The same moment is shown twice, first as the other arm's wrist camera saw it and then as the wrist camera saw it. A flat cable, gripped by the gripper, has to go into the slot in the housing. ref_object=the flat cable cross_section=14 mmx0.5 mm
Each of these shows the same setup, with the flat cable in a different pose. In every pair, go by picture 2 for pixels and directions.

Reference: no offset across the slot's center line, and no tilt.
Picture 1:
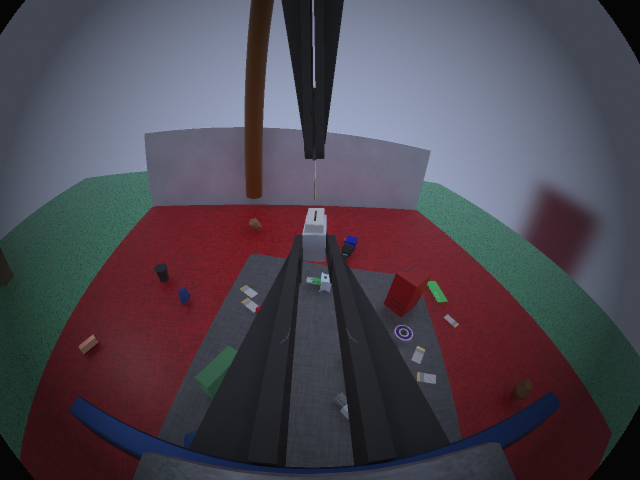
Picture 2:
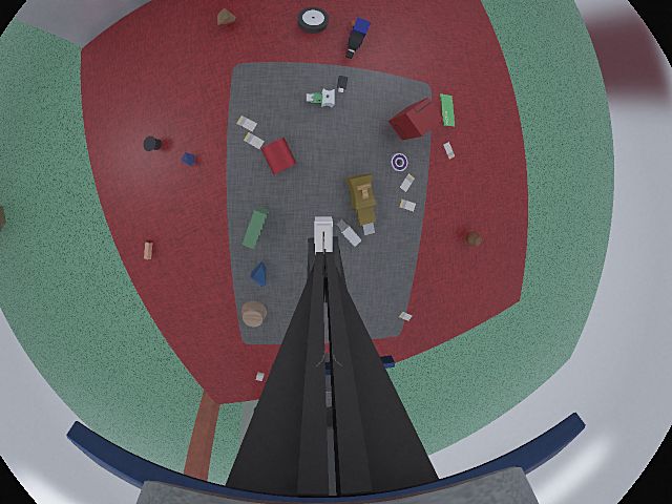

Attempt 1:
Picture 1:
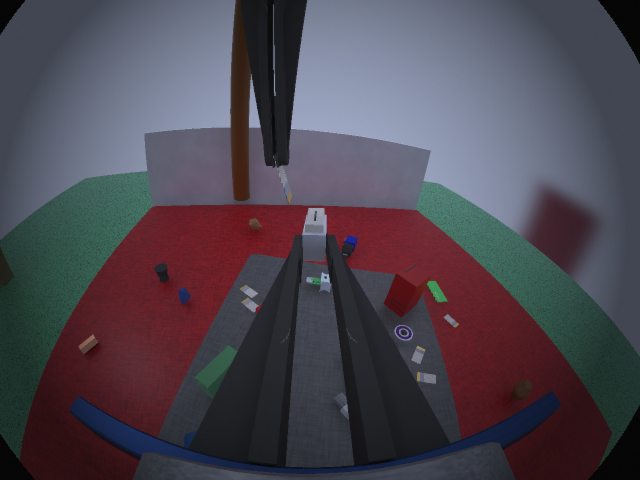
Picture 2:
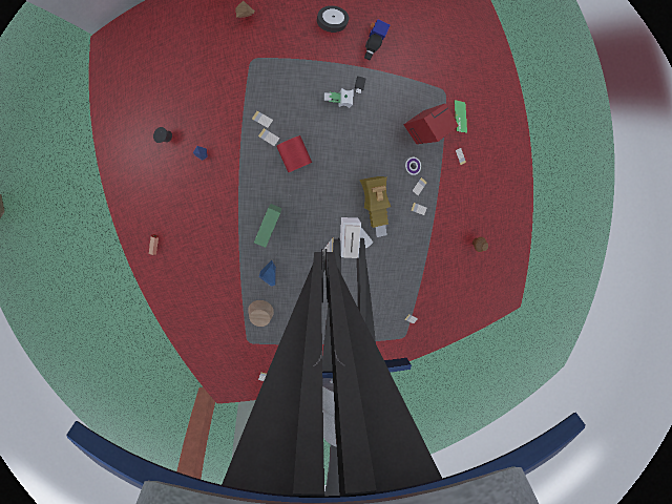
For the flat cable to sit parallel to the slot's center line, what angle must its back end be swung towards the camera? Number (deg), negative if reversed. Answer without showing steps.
-4
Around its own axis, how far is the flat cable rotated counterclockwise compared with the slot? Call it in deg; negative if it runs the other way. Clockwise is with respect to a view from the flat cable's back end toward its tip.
2
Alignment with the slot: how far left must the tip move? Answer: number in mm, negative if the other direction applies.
-13.8
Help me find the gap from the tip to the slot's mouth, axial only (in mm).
9.9

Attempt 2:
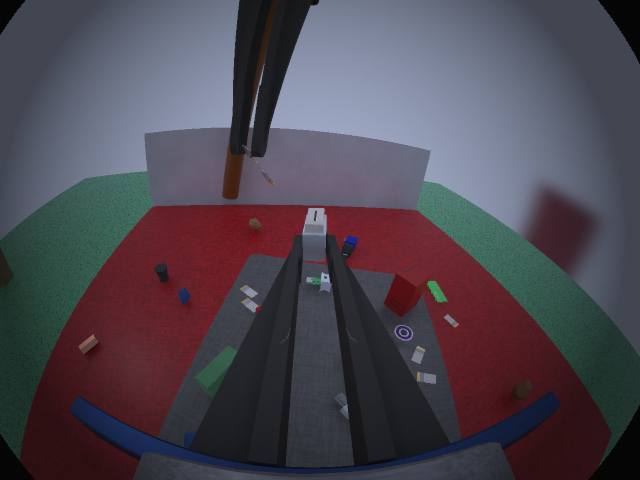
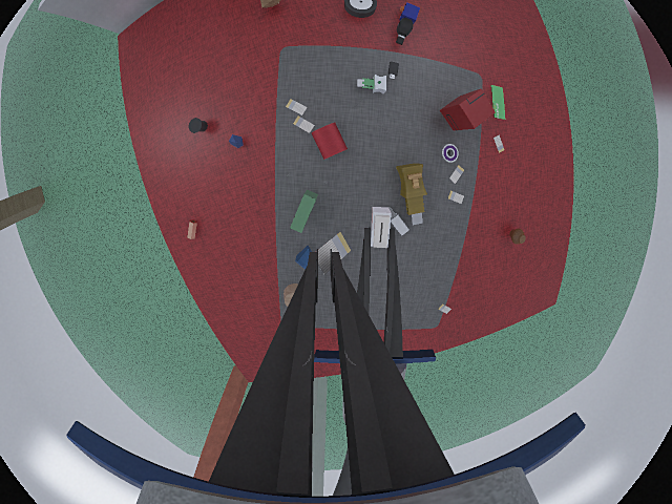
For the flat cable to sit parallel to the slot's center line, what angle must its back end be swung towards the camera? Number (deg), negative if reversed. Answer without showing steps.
12
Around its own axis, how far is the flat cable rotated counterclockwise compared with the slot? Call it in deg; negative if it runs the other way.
32
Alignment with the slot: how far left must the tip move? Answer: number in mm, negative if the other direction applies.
-24.3
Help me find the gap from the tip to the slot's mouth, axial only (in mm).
19.3

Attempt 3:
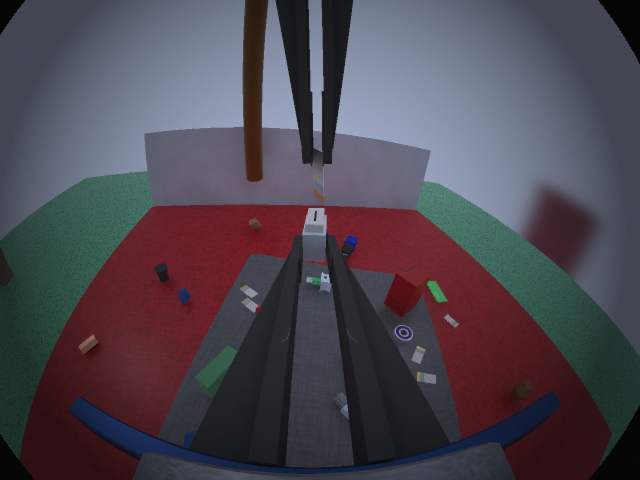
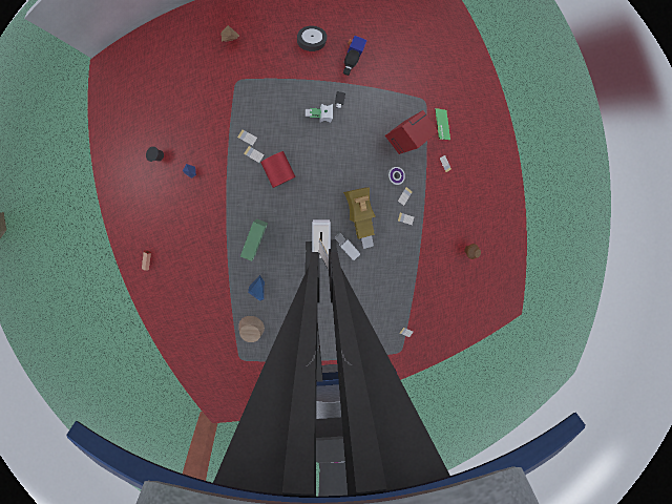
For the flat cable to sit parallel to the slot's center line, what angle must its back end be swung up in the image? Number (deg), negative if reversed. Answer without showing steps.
6
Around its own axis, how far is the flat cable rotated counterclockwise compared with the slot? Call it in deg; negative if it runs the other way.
27
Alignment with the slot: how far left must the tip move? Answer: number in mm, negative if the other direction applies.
1.8
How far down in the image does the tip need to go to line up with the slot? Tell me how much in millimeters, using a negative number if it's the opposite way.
-0.8
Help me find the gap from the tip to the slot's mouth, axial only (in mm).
11.1

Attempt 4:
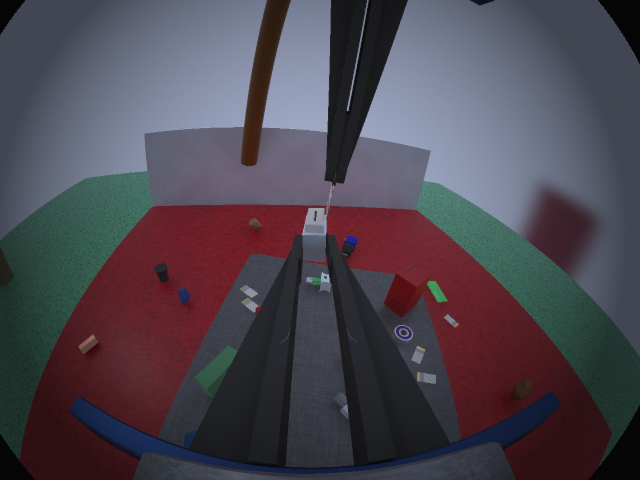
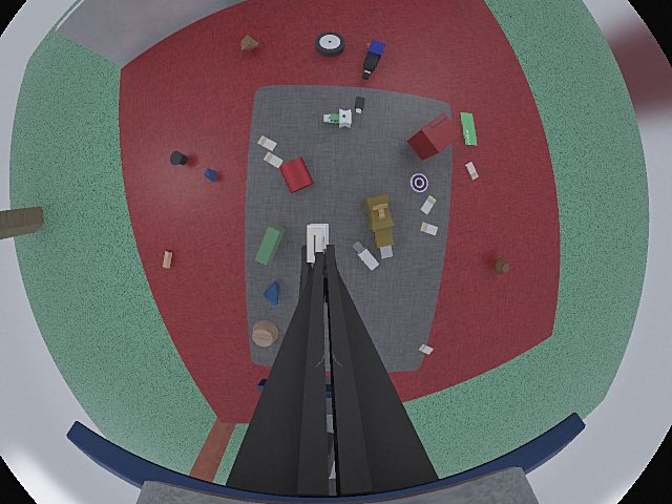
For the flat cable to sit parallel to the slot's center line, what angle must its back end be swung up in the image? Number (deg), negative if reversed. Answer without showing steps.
9
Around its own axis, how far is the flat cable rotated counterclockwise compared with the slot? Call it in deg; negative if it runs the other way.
0
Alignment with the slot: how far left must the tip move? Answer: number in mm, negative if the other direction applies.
6.7
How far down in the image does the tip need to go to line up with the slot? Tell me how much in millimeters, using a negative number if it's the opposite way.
-0.2
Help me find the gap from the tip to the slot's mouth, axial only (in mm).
1.7

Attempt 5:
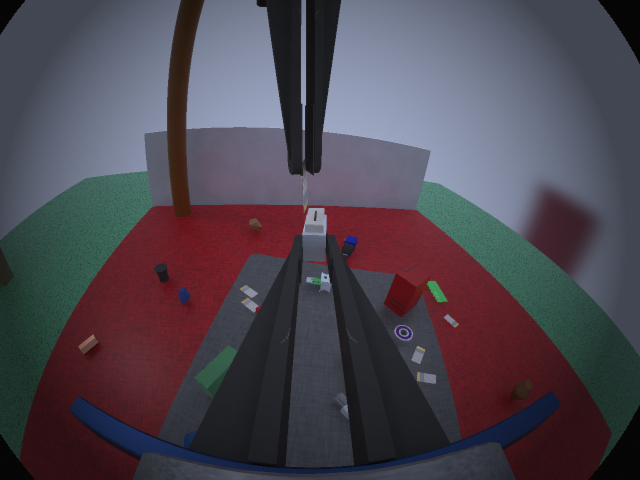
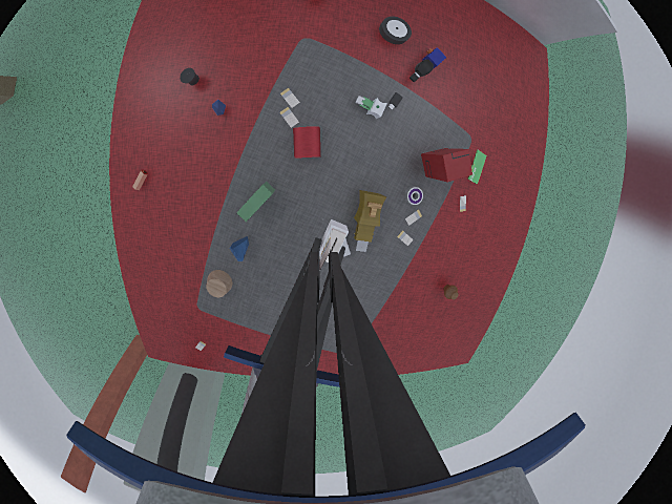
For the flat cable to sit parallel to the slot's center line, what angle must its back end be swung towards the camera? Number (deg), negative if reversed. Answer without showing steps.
1
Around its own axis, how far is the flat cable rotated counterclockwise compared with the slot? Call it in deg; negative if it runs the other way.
-3
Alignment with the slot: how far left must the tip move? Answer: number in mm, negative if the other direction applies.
-4.8
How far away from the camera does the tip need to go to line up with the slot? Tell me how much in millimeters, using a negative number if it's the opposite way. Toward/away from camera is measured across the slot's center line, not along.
2.8
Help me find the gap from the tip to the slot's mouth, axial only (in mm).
4.5
